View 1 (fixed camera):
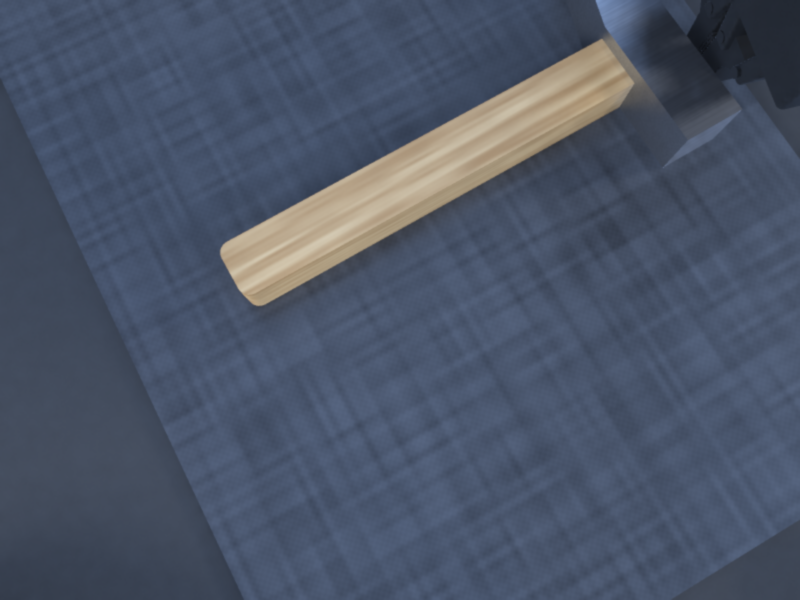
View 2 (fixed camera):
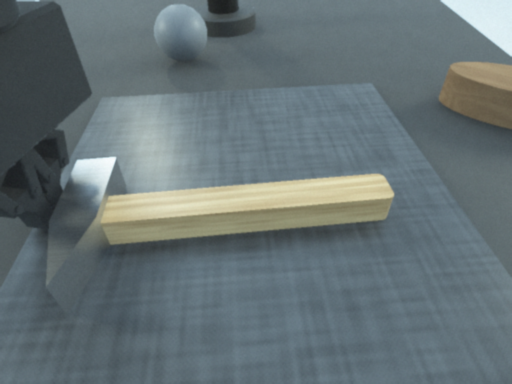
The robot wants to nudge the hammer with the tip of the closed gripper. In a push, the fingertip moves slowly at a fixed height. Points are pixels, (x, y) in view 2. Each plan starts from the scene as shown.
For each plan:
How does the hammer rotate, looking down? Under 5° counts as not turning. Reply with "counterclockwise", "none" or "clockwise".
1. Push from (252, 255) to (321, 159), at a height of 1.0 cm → counterclockwise
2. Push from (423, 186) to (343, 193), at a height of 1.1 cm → none
